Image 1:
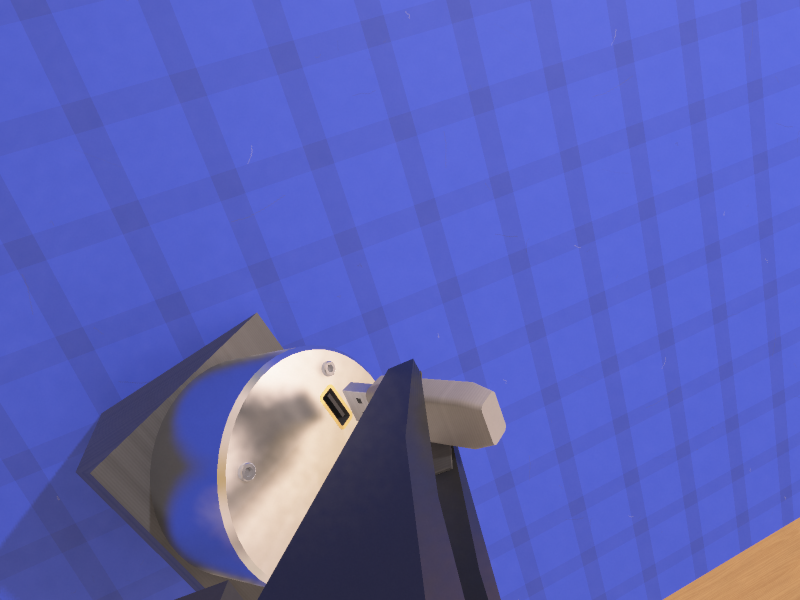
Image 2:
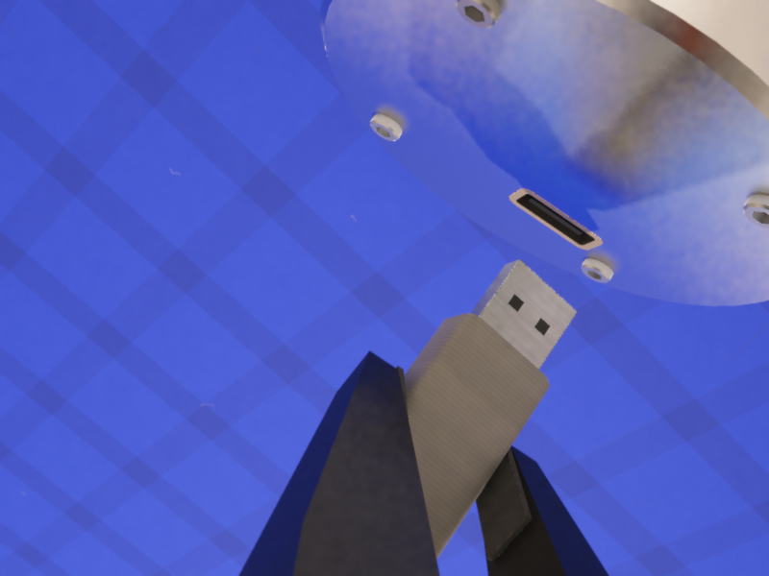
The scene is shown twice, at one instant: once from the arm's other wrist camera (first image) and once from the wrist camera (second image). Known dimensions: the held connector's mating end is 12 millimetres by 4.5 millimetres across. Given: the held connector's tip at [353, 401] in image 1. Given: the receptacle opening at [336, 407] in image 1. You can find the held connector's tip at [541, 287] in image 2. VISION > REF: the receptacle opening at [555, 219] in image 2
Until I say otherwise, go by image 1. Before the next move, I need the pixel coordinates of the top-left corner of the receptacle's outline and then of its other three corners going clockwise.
[330, 387], [350, 415], [342, 426], [322, 398]

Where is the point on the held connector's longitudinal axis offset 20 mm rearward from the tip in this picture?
[403, 407]

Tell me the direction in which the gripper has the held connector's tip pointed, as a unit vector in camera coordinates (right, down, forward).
[-0.77, 0.03, 0.63]

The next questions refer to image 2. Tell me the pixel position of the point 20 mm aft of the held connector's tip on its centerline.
[468, 393]

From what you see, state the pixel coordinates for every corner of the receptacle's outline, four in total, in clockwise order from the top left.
[515, 200], [527, 192], [596, 239], [581, 245]

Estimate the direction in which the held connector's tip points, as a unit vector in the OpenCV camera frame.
[0.57, -0.75, 0.34]

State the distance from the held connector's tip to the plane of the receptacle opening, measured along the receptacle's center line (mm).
11

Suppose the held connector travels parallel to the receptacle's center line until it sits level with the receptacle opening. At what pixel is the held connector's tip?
[574, 228]

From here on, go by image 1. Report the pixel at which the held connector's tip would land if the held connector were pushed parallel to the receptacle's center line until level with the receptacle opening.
[329, 403]

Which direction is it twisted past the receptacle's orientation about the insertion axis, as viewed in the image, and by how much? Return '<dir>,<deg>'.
clockwise,6

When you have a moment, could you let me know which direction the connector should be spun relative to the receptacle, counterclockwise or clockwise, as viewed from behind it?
Counterclockwise

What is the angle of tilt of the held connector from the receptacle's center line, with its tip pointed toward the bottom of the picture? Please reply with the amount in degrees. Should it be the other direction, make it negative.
-8

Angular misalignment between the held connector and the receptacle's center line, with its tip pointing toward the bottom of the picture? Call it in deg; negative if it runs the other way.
-8

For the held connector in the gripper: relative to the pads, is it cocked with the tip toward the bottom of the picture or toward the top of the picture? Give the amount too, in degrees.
7° up

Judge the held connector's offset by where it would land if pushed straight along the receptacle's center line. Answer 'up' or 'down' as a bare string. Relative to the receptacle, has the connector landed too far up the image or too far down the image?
up

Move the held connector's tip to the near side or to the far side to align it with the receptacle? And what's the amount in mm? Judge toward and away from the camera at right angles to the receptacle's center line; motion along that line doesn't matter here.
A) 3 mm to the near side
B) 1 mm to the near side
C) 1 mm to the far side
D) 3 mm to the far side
D

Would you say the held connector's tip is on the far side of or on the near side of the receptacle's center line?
near side

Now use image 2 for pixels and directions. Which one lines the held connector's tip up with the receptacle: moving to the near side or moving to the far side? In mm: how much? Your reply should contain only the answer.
1 mm to the far side
